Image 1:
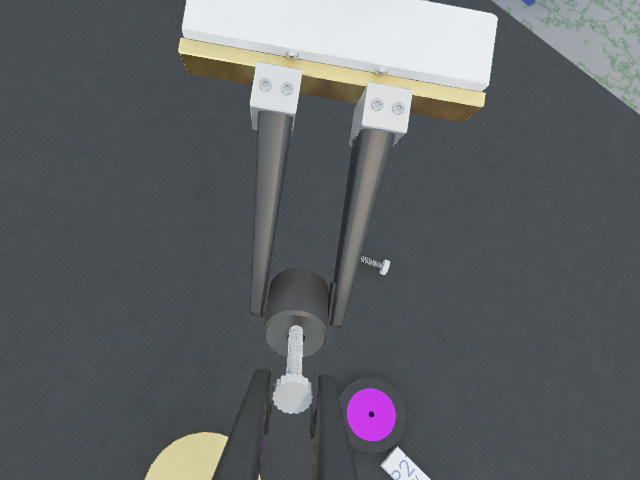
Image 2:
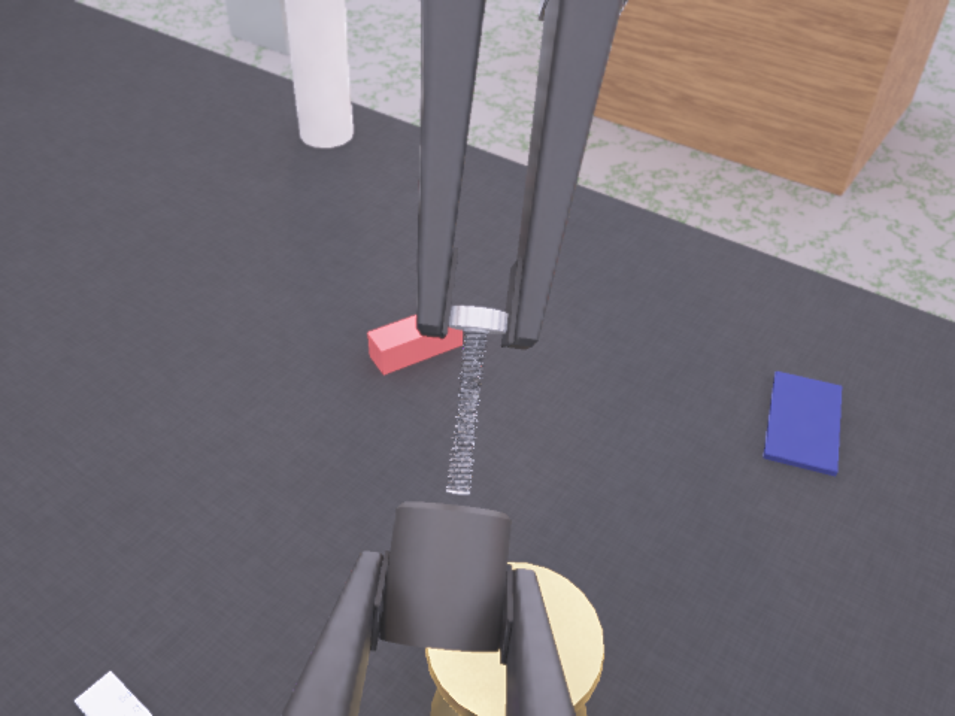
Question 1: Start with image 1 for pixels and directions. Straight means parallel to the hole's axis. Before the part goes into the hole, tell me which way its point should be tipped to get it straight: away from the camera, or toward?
Toward
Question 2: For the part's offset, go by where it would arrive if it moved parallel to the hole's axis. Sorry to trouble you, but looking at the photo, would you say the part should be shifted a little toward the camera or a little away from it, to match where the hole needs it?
away
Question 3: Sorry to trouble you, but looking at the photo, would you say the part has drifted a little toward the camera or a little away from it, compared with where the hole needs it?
toward
